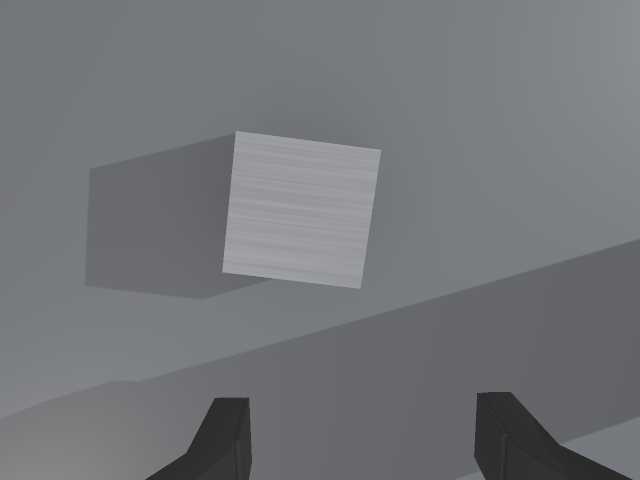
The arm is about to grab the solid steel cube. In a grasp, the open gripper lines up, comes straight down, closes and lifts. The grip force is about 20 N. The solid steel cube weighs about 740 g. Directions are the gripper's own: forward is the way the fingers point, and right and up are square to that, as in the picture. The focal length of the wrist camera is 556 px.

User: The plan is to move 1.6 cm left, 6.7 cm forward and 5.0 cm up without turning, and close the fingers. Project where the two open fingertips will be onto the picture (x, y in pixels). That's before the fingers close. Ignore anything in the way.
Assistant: (218, 202) and (381, 199)

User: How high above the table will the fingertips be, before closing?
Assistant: 2.4 cm

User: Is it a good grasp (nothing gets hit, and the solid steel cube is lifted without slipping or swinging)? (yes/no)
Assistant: yes

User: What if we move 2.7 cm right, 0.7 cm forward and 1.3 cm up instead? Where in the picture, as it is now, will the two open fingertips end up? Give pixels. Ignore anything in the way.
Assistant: (352, 369) and (569, 365)

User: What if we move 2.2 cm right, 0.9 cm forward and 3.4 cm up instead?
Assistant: (335, 292) and (555, 288)

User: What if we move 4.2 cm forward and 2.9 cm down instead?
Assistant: (267, 440) and (436, 436)

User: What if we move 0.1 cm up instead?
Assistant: (250, 425) and (475, 420)

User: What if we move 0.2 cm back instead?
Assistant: (249, 434) and (478, 429)

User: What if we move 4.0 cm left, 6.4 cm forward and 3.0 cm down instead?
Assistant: (165, 413) and (317, 410)

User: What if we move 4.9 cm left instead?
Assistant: (57, 433) and (284, 429)

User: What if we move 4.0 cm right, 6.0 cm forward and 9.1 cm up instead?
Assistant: (379, 80) and (553, 78)
